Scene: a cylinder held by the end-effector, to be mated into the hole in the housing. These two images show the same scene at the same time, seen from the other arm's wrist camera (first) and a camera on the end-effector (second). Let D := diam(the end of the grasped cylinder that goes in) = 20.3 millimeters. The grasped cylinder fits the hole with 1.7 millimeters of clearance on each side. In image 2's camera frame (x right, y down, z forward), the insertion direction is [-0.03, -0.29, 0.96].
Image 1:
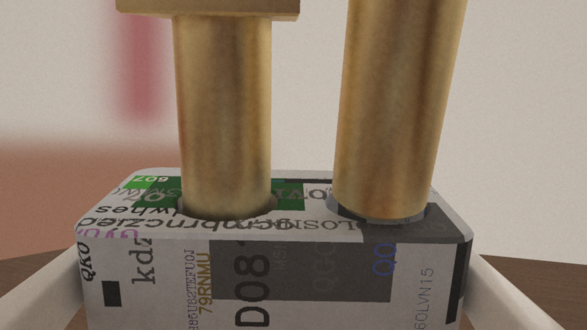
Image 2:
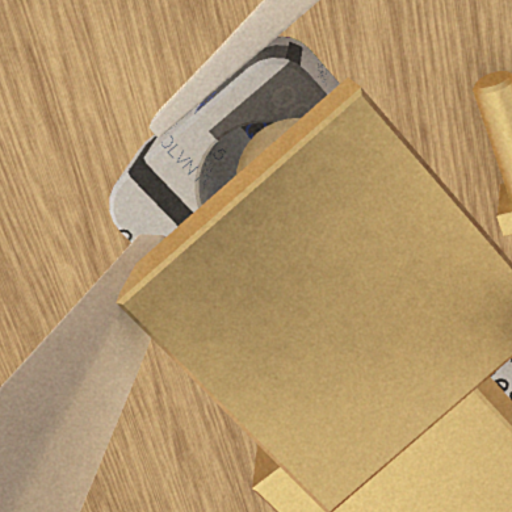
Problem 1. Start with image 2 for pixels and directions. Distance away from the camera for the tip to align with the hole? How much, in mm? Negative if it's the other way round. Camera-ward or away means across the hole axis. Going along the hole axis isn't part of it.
4.0
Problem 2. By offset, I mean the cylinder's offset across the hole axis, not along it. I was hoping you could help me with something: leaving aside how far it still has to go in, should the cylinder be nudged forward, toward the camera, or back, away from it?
back
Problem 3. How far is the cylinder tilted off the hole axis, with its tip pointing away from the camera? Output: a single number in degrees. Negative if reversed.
7
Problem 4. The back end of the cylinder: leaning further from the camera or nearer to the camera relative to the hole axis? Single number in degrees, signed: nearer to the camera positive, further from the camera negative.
7
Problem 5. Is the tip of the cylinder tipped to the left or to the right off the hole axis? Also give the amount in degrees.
left, 4 degrees
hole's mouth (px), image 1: [375, 202]
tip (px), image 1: [377, 201]
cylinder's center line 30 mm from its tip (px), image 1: [397, 62]
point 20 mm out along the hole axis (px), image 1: [382, 117]
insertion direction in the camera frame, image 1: [-0.02, 0.95, 0.30]
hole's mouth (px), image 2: [266, 189]
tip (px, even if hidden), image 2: [296, 175]
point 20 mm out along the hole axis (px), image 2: [259, 229]
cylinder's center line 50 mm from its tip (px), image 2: [324, 253]
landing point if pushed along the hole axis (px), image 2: [297, 171]
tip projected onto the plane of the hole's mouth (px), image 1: [376, 212]
